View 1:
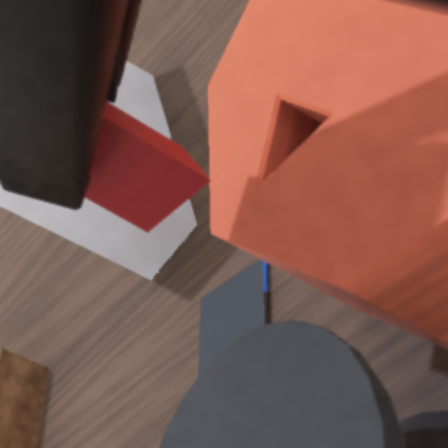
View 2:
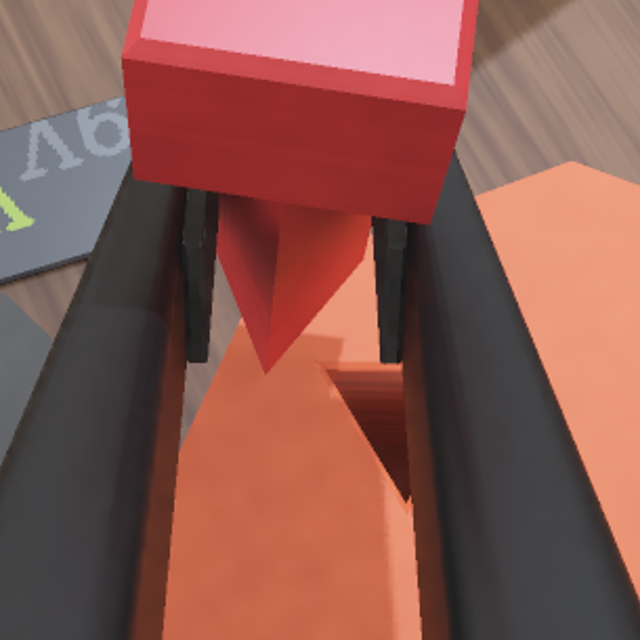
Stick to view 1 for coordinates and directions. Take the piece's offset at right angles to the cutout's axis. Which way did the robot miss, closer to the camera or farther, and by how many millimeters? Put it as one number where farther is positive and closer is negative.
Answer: +1.2 mm
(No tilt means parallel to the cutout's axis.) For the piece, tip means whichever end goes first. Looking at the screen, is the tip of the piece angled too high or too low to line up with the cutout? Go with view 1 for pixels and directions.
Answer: Too low
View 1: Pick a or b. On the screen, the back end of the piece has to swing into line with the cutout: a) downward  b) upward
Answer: a
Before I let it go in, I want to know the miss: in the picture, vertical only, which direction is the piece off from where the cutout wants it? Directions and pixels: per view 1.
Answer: Down
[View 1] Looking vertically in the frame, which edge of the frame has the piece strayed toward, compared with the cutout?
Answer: The bottom edge
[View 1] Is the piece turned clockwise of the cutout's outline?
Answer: Yes.
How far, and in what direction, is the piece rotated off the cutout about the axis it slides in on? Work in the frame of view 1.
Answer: 8 degrees clockwise
